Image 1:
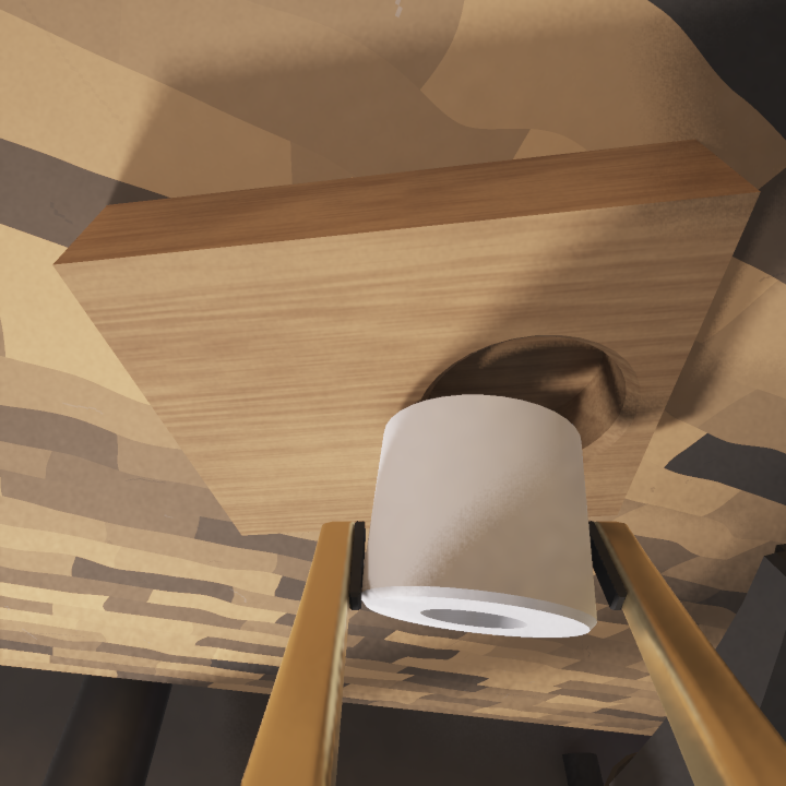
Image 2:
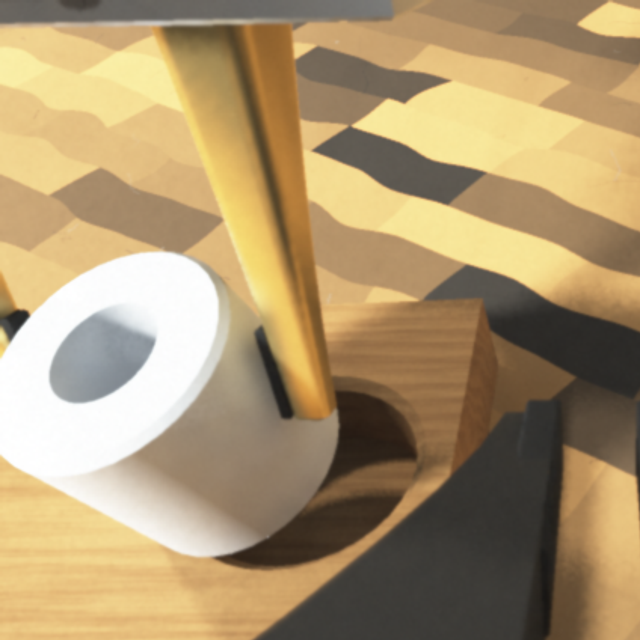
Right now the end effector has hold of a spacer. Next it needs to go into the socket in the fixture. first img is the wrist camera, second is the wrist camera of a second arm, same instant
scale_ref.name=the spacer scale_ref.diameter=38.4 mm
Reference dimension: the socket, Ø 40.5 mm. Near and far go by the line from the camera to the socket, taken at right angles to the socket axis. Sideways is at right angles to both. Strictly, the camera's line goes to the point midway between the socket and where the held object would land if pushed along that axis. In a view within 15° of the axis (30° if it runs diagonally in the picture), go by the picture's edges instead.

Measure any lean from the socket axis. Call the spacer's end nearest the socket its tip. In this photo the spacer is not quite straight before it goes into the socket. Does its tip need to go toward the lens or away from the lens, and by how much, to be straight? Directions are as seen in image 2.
Toward the lens, 4°

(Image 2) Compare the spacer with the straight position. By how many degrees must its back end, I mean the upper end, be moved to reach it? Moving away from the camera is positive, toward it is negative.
+4°

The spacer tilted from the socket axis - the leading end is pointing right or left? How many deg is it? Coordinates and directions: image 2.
Right, 14 degrees
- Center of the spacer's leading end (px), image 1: (478, 445)
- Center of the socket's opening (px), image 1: (524, 419)
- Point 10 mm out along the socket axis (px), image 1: (534, 460)
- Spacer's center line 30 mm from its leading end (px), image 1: (473, 606)
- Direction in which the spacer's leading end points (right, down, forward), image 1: [0.12, -0.84, 0.52]
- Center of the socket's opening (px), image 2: (303, 464)
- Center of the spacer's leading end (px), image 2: (237, 453)
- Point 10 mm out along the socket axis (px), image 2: (282, 427)
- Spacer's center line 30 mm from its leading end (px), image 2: (113, 359)
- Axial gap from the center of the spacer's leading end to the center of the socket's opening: 4.8 mm
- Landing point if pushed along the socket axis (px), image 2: (249, 470)
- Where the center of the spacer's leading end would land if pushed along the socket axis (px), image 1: (476, 427)
